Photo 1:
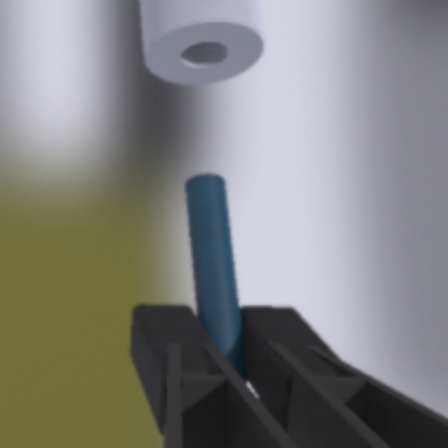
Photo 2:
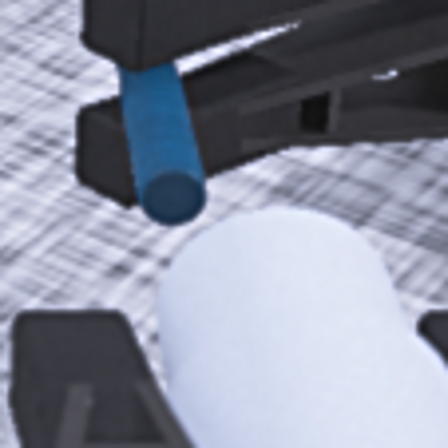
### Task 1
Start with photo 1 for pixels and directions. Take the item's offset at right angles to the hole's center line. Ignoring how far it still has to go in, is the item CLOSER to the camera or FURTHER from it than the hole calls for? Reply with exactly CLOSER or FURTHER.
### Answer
FURTHER
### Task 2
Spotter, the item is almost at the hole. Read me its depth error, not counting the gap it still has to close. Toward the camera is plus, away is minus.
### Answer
-6.0 mm
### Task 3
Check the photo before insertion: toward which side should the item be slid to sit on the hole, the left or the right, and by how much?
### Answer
The right, 2.1 mm
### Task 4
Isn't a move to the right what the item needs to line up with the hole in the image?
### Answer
Yes
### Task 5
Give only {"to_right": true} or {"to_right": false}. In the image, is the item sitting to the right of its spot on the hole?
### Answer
{"to_right": false}
